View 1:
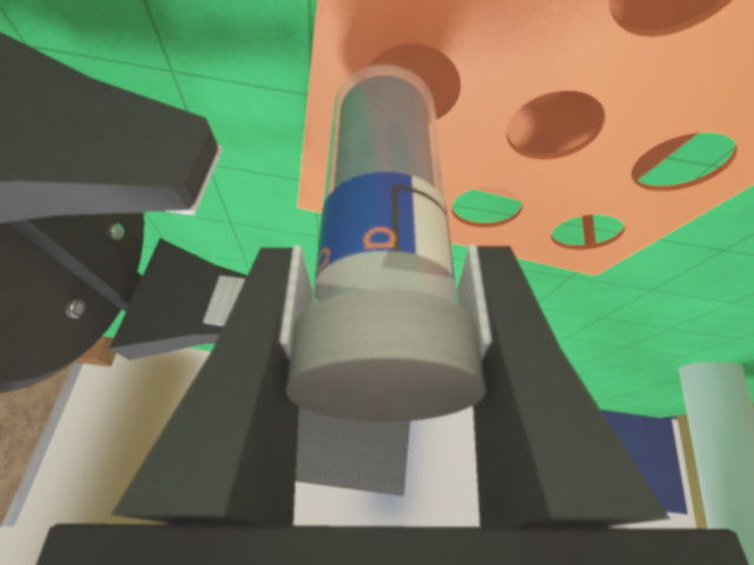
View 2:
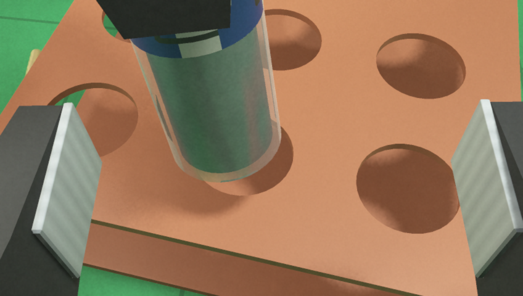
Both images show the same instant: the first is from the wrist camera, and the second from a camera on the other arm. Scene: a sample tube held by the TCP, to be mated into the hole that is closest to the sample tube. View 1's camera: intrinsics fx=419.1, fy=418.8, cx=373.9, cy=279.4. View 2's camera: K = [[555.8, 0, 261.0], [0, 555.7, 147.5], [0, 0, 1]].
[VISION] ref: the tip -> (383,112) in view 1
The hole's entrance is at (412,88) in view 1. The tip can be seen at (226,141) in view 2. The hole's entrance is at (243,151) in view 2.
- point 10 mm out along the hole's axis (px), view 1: (408,115)
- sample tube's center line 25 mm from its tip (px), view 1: (383,182)
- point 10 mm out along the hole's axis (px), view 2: (243,128)
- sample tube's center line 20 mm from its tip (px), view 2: (210,77)
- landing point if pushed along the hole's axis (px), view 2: (228,172)
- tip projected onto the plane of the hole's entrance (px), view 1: (389,75)
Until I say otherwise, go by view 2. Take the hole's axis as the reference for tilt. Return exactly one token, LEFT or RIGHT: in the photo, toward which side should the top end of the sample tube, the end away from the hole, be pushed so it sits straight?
RIGHT
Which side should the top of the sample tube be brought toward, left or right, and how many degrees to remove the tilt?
Right, 8°
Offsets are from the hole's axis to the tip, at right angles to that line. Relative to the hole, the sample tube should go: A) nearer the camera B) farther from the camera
B
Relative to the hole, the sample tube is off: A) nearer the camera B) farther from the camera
A
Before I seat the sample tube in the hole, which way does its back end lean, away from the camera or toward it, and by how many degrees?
Away from the camera, by 7 degrees.
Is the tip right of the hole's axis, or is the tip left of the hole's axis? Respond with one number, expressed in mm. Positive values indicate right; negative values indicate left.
-3.9
